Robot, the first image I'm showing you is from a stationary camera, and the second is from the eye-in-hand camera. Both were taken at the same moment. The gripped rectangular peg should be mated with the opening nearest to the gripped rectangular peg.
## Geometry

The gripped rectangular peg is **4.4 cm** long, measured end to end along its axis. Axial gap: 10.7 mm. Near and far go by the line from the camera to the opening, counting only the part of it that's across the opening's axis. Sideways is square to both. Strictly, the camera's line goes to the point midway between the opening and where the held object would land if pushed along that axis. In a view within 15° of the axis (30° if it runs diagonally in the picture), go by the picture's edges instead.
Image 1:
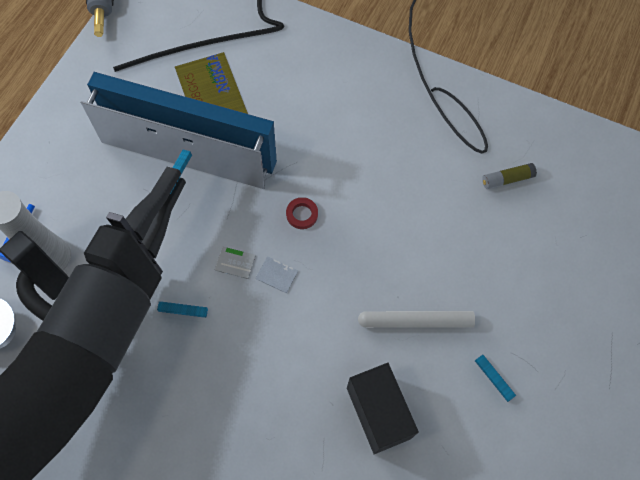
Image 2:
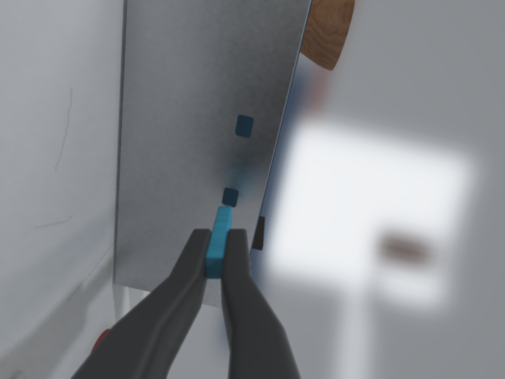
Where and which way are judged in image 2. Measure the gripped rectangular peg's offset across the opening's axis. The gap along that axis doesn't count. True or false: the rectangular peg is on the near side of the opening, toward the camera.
False

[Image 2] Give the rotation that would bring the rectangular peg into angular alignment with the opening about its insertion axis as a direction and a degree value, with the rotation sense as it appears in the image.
clockwise 12 deg

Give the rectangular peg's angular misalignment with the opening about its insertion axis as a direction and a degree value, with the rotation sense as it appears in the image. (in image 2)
anticlockwise 12 deg

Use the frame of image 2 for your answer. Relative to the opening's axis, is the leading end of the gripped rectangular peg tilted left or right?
left

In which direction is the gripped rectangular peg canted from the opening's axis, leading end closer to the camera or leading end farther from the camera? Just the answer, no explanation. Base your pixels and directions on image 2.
farther

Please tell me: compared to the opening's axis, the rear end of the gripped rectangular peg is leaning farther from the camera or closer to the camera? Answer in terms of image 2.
closer
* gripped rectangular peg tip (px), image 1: [187, 152]
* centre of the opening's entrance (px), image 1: [188, 141]
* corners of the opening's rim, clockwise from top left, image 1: [182, 137], [192, 140], [193, 144], [183, 141]
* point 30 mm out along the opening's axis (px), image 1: [175, 169]
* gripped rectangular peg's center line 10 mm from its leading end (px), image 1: [182, 160]
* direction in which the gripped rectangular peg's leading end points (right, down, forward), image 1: [0.36, -0.83, 0.42]
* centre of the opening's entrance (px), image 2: [230, 197]
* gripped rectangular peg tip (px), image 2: [225, 214]
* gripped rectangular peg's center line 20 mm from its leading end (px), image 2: [221, 234]
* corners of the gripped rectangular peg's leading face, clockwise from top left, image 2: [218, 205], [231, 205], [232, 222], [219, 222]
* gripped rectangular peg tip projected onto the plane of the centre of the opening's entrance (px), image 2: [229, 204]
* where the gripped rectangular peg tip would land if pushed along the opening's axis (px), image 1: [191, 142]

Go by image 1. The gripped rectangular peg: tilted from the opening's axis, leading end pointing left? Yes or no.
no

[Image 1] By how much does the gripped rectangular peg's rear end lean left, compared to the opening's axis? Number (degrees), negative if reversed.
5

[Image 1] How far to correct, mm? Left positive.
3.5 mm
